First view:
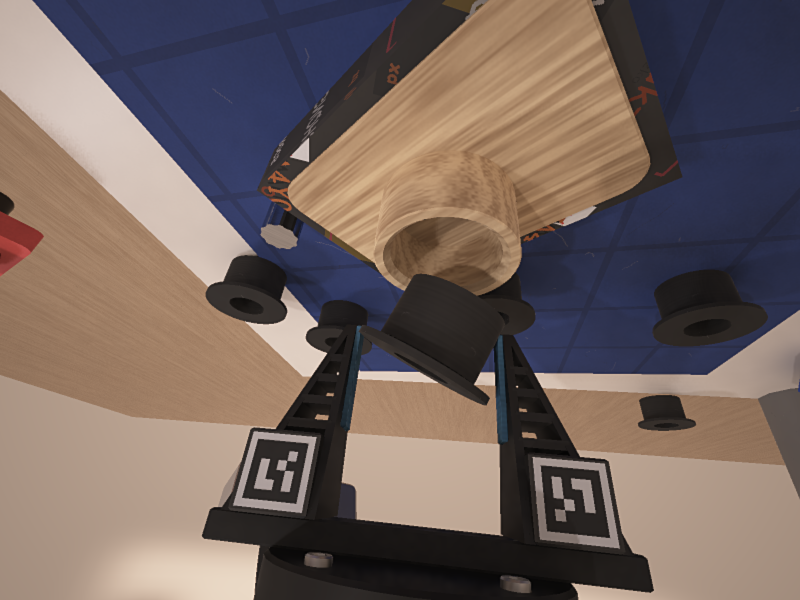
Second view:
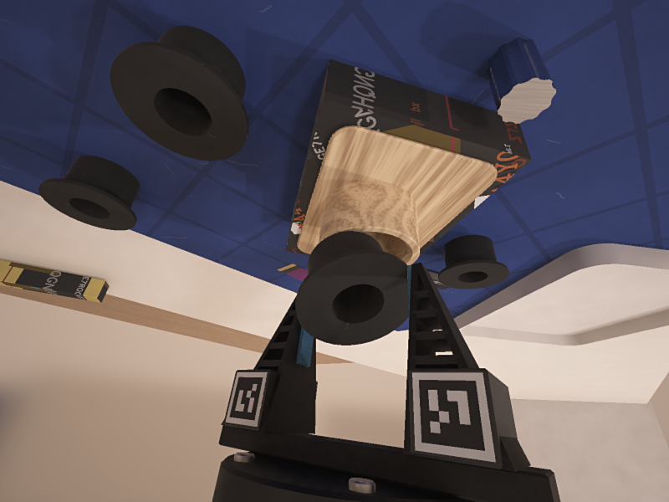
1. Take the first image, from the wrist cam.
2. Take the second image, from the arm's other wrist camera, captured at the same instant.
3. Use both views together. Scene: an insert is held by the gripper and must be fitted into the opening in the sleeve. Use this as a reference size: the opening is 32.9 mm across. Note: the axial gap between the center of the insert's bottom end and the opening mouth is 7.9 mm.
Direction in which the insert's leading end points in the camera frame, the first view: [0.50, -0.84, 0.20]
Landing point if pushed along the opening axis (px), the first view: [456, 281]
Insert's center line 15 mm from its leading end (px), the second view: [353, 289]
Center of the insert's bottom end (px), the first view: [456, 302]
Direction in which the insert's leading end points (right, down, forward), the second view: [-0.14, -0.56, 0.82]
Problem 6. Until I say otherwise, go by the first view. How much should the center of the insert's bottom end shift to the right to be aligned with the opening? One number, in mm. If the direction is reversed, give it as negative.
-3.7
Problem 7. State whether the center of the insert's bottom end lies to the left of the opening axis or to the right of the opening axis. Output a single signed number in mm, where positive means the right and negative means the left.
3.7
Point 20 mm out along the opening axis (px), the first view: [443, 322]
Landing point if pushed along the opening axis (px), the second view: [347, 247]
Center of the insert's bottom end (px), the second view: [346, 264]
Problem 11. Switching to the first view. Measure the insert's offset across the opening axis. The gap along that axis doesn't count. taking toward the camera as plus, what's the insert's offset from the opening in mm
-9.7 mm
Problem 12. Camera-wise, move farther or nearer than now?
Nearer
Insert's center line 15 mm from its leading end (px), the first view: [432, 345]
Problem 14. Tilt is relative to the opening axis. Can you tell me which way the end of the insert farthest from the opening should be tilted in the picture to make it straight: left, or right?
Right
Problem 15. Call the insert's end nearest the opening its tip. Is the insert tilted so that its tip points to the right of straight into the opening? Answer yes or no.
yes
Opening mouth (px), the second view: [367, 254]
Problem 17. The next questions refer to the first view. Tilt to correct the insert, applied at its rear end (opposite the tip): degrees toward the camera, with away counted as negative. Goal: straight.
14°
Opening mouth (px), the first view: [445, 262]
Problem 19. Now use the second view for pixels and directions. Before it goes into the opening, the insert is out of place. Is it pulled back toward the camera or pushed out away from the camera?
Pulled back
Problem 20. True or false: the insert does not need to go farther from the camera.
False
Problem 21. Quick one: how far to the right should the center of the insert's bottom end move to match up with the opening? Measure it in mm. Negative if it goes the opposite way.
8.7
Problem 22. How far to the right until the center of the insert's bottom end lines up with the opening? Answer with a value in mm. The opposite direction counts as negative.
8.7
